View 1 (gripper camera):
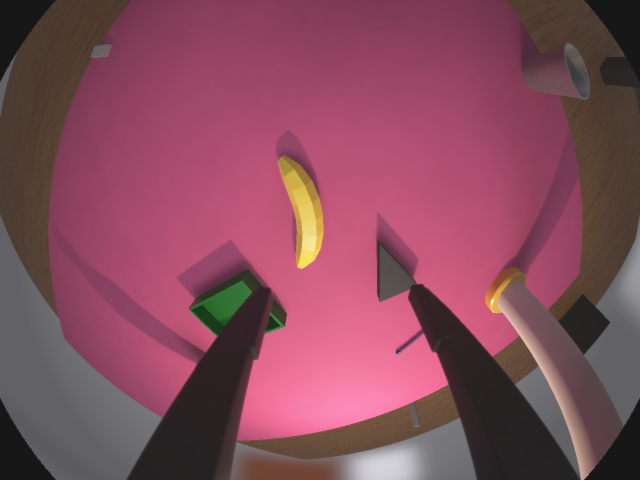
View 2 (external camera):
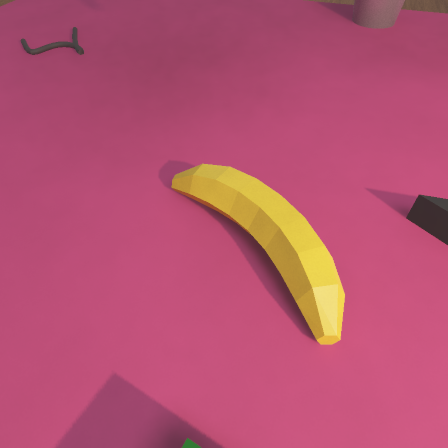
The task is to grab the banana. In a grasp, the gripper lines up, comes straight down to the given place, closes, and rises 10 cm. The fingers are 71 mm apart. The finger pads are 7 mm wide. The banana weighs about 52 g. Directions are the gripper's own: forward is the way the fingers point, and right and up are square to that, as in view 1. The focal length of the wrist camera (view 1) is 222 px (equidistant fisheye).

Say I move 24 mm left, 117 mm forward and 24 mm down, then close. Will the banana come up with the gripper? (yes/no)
no

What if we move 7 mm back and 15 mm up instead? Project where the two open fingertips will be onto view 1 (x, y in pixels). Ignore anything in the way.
(265, 278) and (419, 276)

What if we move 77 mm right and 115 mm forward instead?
(374, 217) and (438, 218)

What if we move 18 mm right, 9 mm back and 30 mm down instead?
(309, 345) and (428, 336)

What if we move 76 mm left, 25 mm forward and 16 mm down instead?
(183, 283) and (275, 288)
